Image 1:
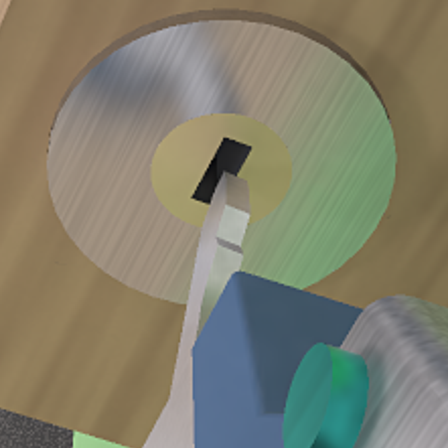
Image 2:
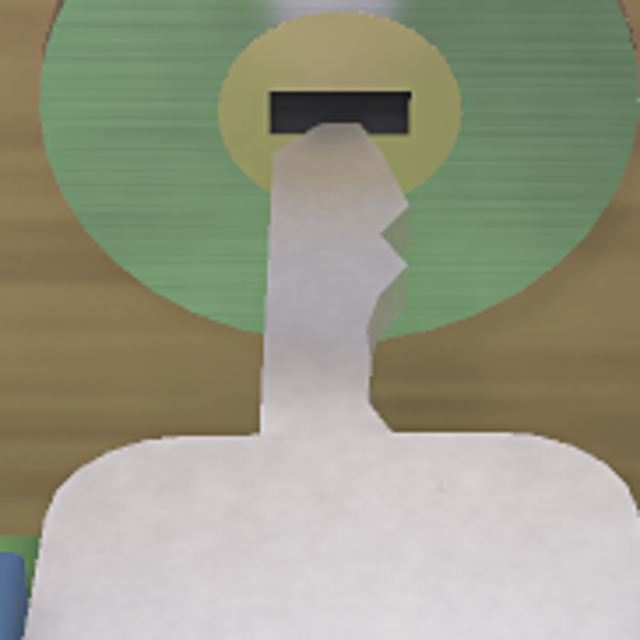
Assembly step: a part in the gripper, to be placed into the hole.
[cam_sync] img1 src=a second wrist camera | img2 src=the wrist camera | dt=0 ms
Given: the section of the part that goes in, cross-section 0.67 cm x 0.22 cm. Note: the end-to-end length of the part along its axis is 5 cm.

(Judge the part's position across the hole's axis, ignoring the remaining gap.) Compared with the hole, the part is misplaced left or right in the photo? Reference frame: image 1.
Right

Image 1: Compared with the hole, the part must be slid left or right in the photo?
Left

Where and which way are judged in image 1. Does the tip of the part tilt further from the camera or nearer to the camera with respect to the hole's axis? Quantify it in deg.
Further, 3°

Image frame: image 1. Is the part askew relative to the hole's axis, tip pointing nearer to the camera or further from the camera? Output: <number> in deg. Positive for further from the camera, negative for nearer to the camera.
3

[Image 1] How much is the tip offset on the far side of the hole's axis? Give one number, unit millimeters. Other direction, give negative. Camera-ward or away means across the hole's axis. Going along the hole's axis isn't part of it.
0.4
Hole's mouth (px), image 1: (221,172)
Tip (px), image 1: (231,184)
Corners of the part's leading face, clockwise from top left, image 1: (224,171), (247,180), (238,197), (215,188)
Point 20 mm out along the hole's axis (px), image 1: (229,322)
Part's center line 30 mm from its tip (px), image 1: (192,420)
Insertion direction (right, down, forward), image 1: [-0.01, -0.50, 0.87]
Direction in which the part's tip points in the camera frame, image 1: [0.12, -0.46, 0.88]
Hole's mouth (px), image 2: (339,112)
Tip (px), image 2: (340,142)
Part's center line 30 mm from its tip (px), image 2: (341,507)
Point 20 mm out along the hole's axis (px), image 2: (346,376)
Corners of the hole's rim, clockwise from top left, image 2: (269,90), (410,91), (409,134), (269,134)
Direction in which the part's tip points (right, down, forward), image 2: [0.00, -0.38, 0.93]
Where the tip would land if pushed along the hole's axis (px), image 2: (339,127)
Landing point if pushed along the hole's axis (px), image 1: (230,175)
